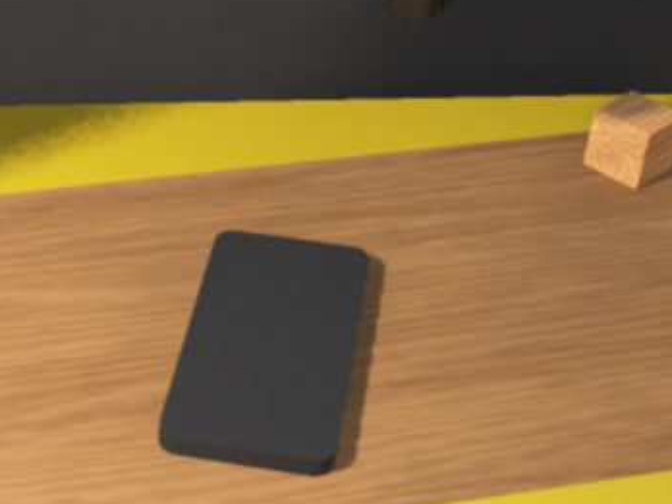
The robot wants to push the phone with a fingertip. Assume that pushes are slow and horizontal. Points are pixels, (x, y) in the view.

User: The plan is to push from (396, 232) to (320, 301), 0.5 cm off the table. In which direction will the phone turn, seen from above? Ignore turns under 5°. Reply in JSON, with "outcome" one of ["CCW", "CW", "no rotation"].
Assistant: {"outcome": "no rotation"}
